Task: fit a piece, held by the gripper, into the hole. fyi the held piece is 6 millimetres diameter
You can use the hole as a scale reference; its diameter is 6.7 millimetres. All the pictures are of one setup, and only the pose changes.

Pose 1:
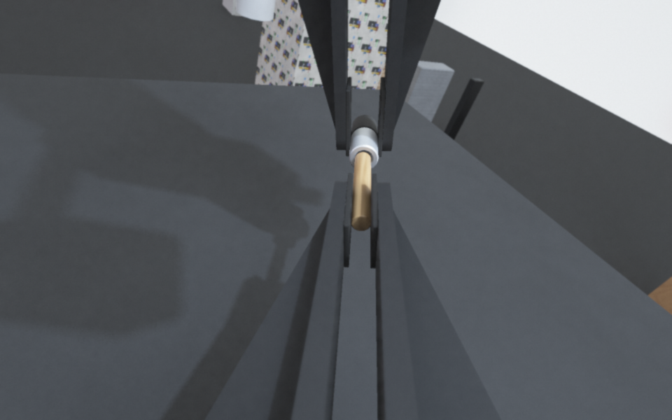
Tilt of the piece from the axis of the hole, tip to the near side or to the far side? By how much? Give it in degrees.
0°
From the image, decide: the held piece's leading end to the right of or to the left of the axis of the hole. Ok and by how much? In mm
left, 0.3 mm
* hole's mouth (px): (363, 158)
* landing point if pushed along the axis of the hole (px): (362, 158)

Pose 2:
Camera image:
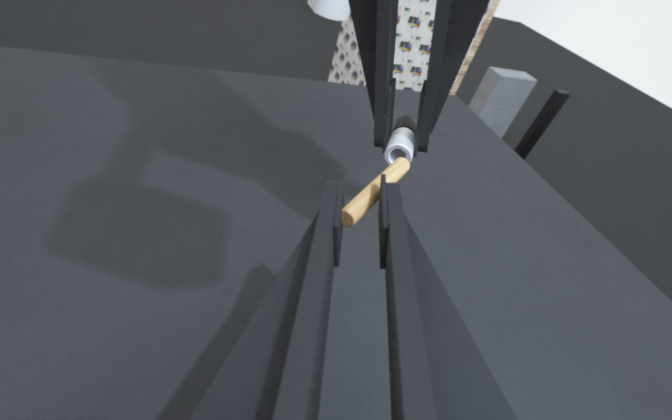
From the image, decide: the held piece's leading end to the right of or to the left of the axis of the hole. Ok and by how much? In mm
right, 2.6 mm
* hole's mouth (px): (397, 156)
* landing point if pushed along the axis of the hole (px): (405, 153)

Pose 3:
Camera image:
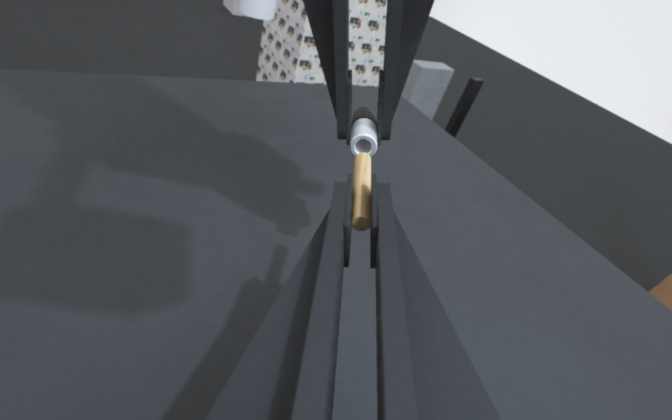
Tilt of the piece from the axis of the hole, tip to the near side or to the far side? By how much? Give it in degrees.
0°
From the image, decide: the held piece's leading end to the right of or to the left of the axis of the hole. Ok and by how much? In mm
0.0 mm
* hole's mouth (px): (363, 147)
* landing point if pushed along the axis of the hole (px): (363, 147)

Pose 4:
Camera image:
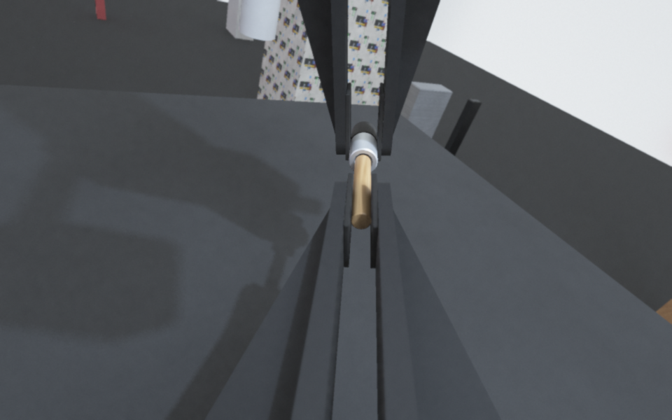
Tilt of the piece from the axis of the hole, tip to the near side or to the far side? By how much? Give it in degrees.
0°
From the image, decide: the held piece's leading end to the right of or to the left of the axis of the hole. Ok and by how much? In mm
left, 0.1 mm
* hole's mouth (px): (363, 162)
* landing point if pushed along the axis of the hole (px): (362, 161)
